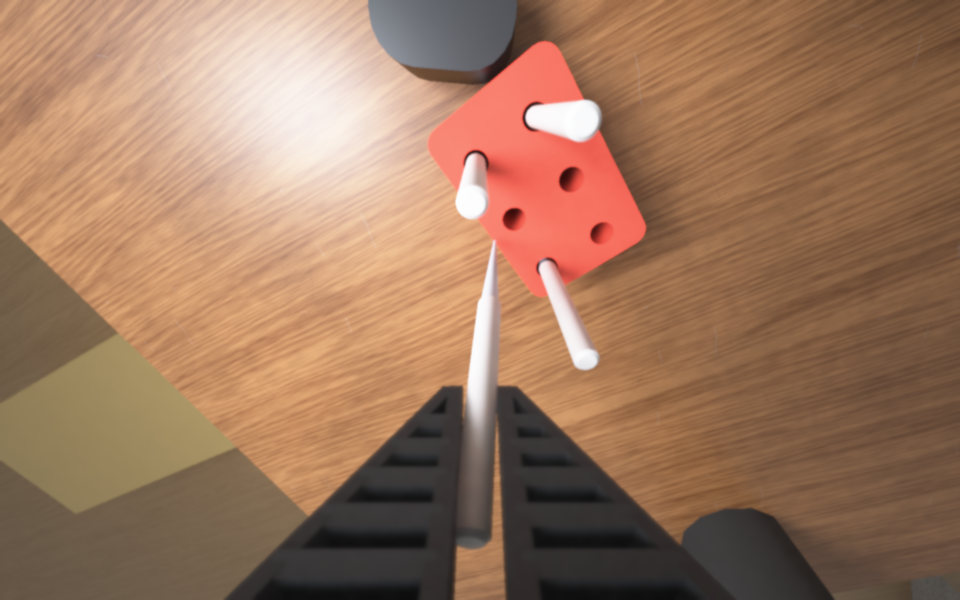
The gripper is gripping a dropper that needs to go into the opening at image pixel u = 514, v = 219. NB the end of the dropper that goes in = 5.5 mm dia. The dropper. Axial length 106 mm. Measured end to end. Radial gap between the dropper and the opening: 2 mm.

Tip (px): (495, 241)
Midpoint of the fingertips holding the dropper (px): (479, 393)
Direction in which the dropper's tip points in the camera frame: [0.07, -0.59, 0.80]
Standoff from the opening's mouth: 0.25 cm
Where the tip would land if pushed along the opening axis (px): (494, 239)
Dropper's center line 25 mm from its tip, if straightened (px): (497, 265)
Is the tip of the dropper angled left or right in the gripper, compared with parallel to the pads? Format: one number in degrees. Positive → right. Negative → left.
4
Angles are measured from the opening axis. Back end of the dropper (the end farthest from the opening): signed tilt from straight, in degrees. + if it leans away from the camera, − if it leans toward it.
6°
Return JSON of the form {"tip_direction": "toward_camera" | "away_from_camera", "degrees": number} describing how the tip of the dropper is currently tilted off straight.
{"tip_direction": "toward_camera", "degrees": 6}
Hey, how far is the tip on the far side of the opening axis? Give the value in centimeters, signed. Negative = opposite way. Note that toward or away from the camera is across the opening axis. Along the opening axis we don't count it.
0.64
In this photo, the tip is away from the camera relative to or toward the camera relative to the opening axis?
Away
